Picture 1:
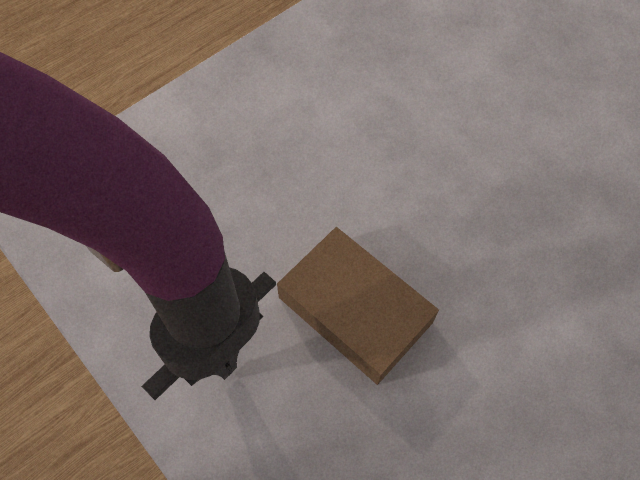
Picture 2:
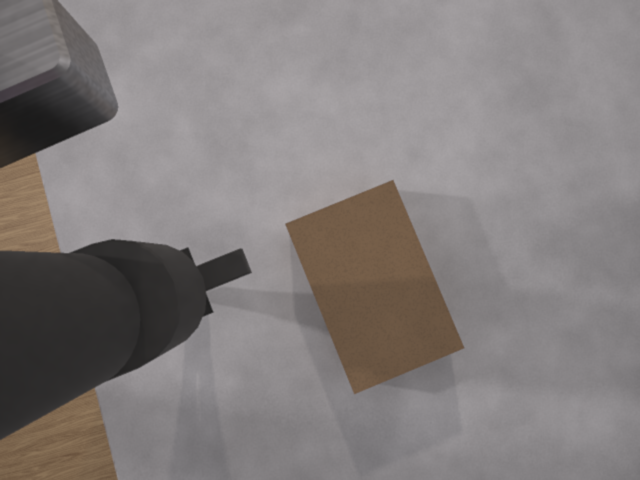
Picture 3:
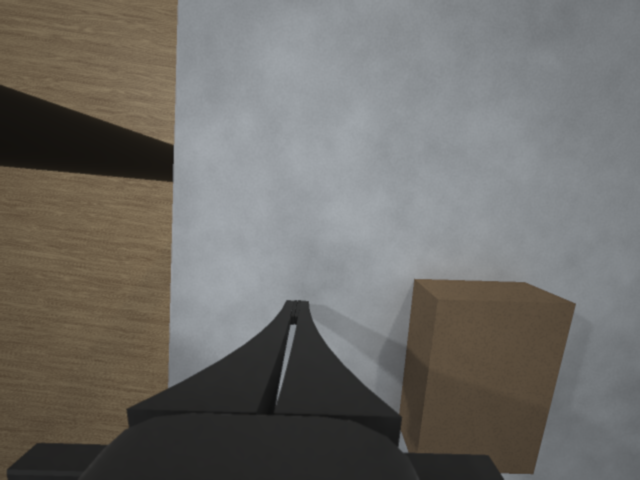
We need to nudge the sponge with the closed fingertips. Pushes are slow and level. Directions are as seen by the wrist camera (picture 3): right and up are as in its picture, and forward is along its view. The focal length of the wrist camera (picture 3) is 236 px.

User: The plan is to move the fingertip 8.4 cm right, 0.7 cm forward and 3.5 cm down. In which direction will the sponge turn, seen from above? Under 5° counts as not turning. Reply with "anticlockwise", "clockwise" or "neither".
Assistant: neither
